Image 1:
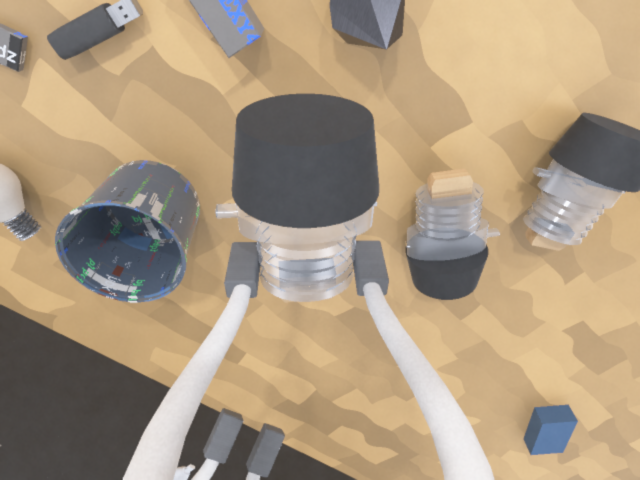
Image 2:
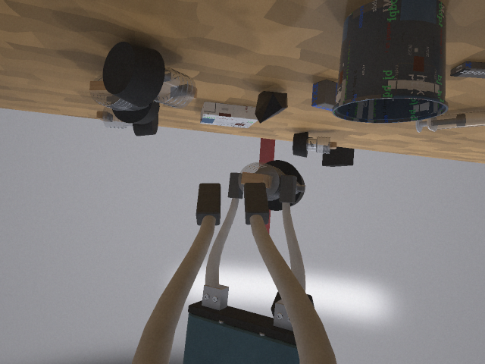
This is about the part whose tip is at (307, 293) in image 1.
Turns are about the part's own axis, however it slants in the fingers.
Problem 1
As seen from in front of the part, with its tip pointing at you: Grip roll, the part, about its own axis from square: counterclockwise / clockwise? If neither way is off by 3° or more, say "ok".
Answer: clockwise
